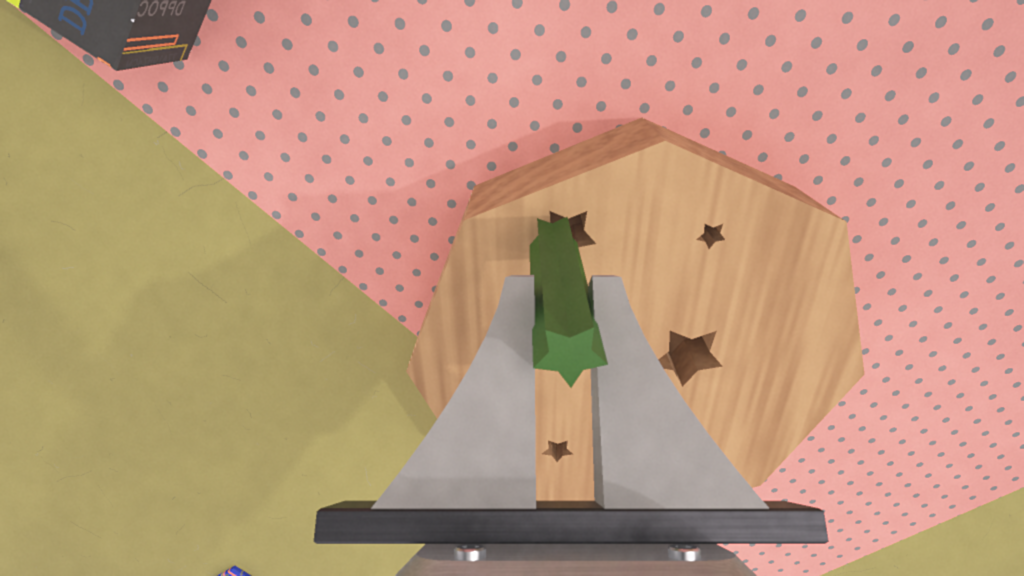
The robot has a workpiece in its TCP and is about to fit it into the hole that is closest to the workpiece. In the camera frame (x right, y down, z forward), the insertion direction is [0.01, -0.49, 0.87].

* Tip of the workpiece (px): (552, 236)
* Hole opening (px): (567, 234)
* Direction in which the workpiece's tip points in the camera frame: [0.00, -0.45, 0.89]
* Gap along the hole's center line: 1.4 mm
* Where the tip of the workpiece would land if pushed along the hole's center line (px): (552, 234)
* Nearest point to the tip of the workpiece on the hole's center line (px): (567, 236)

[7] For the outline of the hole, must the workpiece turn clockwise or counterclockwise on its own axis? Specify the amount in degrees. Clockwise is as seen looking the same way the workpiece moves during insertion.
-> Clockwise, 3.5 degrees

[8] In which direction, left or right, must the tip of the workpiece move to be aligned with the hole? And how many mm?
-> Right, 4.1 mm

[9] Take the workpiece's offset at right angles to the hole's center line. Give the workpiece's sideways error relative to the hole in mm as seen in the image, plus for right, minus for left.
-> -4.1 mm

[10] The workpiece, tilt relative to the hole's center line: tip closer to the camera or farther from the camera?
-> Farther

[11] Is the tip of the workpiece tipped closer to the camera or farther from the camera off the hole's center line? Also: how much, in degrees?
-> Farther, 1.9 degrees

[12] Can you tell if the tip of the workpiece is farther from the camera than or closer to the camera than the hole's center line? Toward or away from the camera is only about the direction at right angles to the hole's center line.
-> Closer
